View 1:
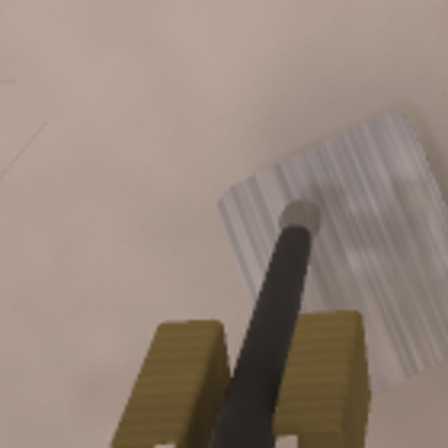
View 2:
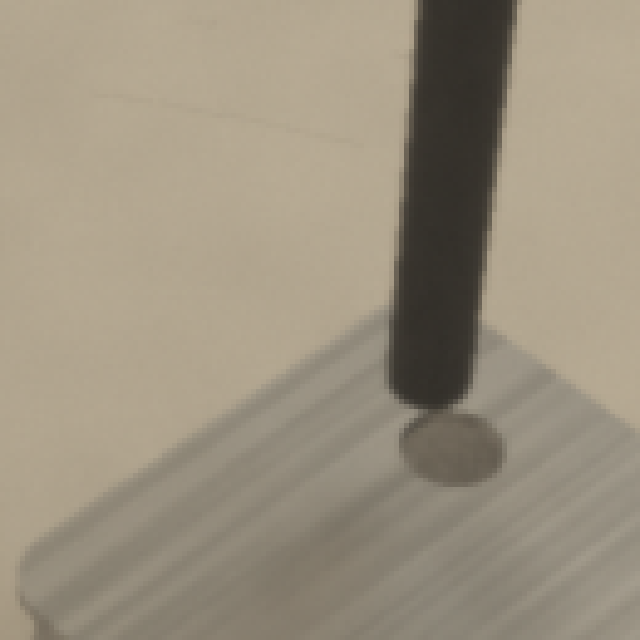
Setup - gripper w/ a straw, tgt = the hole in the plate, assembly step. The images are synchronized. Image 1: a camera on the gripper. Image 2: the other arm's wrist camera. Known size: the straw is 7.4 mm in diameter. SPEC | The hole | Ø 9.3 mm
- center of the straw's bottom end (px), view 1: (294, 242)
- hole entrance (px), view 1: (300, 221)
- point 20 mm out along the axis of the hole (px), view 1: (286, 229)
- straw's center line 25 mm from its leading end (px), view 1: (287, 268)
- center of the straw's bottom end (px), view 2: (429, 375)
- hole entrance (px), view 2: (452, 448)
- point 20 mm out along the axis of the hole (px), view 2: (478, 285)
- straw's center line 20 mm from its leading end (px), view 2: (444, 228)
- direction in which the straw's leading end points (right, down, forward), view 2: [0.09, 0.57, 0.81]
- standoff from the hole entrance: 10.7 mm
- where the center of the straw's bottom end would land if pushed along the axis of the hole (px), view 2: (416, 460)
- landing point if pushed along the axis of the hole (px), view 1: (302, 238)
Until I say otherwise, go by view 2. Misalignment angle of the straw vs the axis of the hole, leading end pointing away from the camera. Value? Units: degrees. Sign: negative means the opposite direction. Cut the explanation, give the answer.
8
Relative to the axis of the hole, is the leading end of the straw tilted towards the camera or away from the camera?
away
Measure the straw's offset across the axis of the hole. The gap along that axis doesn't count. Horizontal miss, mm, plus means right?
-2.9 mm
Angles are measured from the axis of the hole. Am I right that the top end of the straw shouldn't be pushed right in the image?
No
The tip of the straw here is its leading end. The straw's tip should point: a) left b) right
a
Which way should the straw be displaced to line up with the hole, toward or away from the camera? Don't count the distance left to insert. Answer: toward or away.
away
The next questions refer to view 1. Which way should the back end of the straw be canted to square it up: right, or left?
It should be canted left.
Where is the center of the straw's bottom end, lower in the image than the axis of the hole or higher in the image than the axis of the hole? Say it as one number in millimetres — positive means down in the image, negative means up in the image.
3.6
